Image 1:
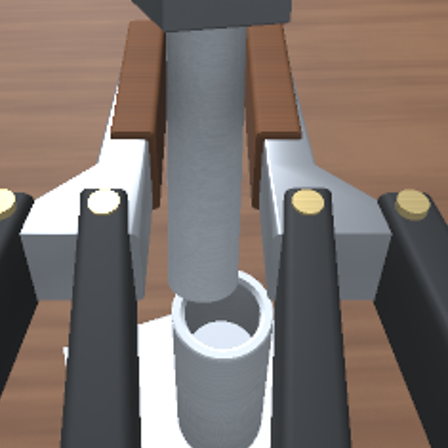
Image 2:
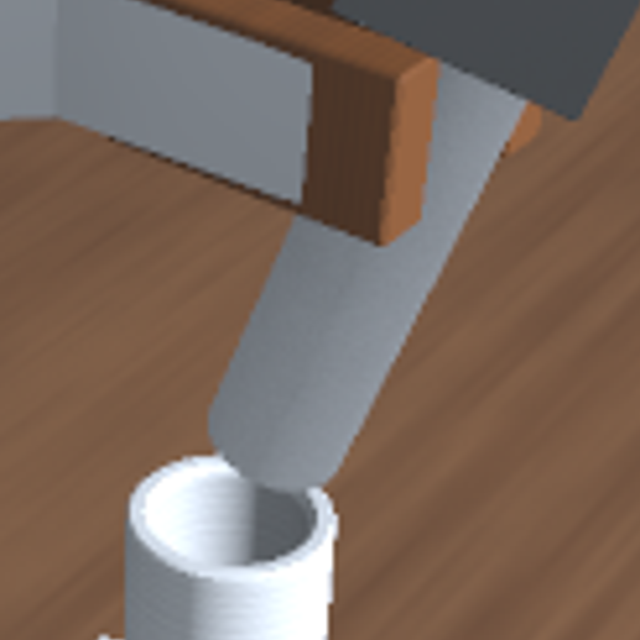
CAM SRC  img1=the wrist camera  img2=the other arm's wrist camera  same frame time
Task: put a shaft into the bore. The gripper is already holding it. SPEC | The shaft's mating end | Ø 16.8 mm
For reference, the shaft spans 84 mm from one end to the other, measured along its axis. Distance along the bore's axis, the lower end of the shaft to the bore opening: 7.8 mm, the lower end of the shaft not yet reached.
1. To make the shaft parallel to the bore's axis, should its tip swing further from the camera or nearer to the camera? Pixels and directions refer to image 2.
Nearer
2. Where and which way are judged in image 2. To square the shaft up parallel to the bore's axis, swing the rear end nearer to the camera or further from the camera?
Further
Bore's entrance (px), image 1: (222, 310)
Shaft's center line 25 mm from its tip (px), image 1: (204, 193)
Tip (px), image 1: (202, 285)
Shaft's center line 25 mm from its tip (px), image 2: (340, 299)
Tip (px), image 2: (270, 446)
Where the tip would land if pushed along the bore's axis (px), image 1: (203, 303)
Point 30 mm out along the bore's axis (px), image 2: (241, 297)
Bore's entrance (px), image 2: (230, 512)
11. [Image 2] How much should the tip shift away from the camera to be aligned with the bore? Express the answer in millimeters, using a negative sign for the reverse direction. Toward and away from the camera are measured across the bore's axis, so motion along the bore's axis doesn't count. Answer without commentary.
-3.0
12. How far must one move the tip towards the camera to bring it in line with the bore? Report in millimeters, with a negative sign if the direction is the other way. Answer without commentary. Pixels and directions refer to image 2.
+3.0
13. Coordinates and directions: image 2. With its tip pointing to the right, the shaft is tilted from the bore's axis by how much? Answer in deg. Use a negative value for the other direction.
-16
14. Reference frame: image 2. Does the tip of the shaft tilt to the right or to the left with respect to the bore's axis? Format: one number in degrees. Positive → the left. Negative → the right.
+16
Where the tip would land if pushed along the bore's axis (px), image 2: (267, 500)
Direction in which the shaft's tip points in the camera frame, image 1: [-0.01, 0.94, 0.33]
